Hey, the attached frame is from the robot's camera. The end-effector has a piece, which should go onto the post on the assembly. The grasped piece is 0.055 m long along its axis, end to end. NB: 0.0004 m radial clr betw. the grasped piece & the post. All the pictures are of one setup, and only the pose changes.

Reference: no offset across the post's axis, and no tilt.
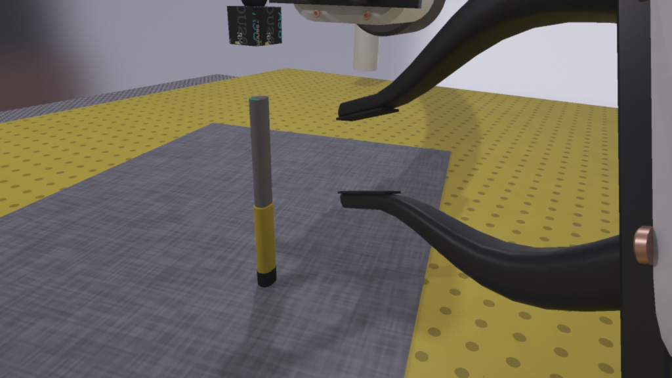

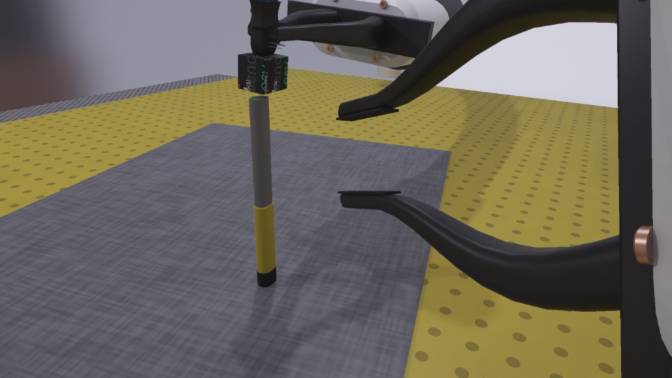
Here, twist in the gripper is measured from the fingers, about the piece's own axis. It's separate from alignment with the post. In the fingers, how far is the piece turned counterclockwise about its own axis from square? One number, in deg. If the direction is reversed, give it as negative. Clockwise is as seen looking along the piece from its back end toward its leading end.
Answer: +5.5

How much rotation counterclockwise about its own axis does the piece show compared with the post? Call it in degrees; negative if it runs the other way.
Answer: +0.9

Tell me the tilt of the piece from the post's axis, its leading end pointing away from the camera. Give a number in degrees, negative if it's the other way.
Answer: +2.7
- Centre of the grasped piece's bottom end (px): [262, 88]
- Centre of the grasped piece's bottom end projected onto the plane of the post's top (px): [263, 95]

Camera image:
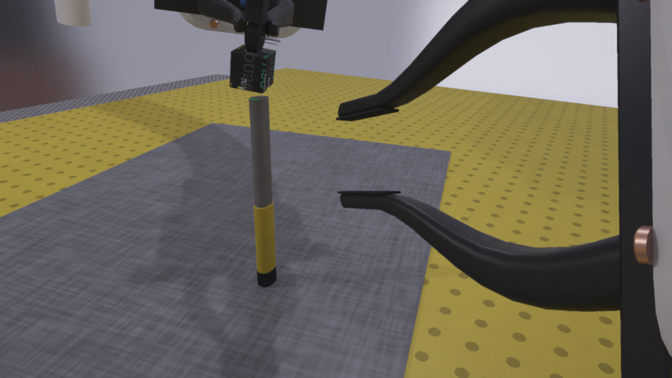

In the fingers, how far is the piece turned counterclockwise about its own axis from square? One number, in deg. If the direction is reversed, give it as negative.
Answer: -20.7

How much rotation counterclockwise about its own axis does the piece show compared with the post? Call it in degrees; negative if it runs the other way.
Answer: +22.8

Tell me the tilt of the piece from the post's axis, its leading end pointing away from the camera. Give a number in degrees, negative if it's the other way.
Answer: +6.0
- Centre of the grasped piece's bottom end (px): [252, 85]
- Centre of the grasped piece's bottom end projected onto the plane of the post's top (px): [252, 99]

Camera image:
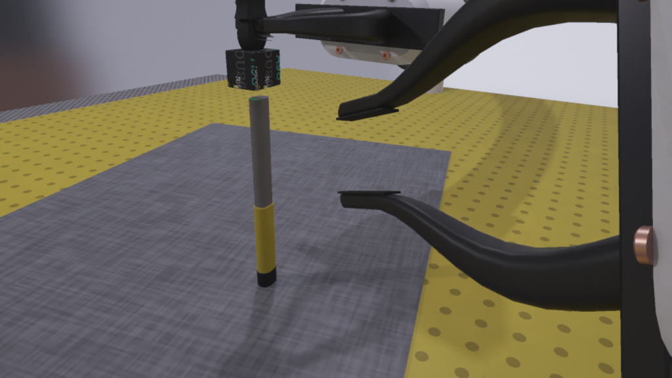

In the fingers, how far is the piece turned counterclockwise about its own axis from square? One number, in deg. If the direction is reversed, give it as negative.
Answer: +11.4

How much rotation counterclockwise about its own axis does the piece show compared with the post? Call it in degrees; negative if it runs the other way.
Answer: +0.4

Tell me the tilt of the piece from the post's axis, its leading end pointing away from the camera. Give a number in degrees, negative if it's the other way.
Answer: 0.0
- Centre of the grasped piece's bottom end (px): [254, 85]
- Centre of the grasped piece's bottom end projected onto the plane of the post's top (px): [255, 101]

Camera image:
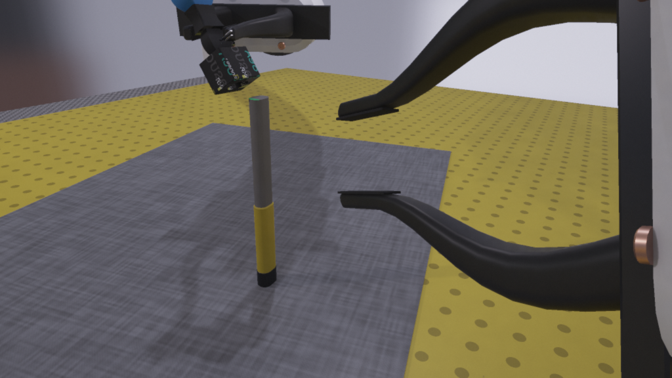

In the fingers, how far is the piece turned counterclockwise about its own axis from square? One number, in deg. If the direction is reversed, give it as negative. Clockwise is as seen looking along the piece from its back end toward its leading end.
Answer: -27.1

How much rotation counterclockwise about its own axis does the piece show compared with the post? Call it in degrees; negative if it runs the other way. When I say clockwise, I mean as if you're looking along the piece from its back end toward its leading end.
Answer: +0.5

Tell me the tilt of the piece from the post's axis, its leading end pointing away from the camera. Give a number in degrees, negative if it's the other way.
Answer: -25.0
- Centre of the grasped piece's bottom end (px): [238, 85]
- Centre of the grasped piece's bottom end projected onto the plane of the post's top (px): [238, 96]

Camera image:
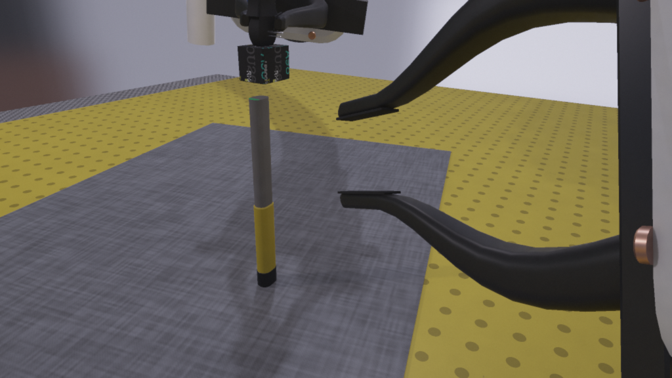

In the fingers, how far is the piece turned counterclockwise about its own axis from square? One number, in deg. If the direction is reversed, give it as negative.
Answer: -29.4

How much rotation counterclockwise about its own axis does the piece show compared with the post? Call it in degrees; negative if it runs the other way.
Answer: -2.5

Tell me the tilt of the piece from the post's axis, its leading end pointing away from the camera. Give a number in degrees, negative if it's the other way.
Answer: +0.3
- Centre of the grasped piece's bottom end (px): [265, 79]
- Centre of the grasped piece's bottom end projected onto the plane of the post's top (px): [265, 95]

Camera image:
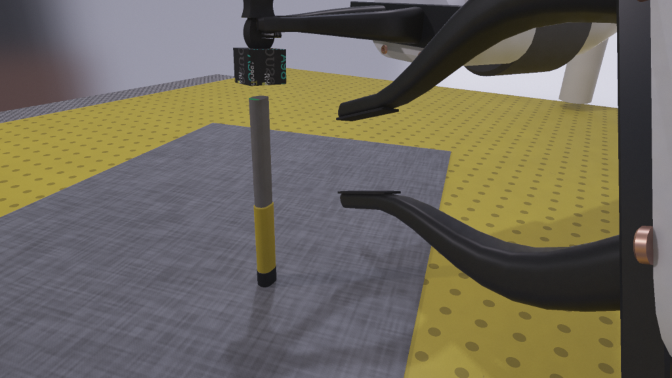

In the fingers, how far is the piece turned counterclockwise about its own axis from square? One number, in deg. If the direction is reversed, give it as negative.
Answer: +10.9

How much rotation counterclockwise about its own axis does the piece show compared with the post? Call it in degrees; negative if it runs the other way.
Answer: -21.8

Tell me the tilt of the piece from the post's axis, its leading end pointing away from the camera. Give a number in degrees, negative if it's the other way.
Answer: -3.6
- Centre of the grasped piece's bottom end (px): [260, 83]
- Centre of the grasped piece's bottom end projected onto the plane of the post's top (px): [261, 98]

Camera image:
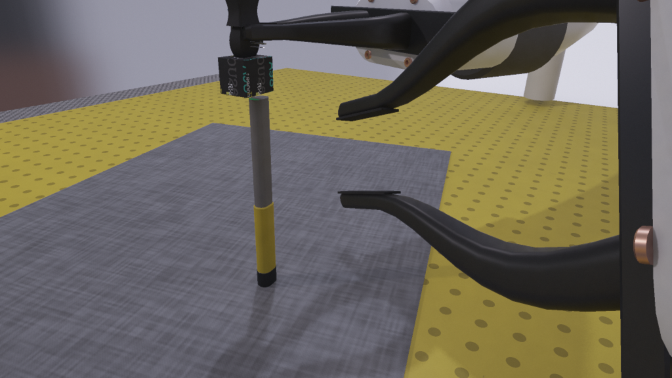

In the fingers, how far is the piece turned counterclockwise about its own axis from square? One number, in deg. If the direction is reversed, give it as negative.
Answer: +27.1

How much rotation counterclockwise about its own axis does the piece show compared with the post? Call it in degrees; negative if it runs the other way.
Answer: -0.7

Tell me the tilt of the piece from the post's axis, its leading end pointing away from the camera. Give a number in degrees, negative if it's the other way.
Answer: 0.0
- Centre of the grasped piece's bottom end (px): [247, 92]
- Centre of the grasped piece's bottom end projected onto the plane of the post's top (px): [248, 101]
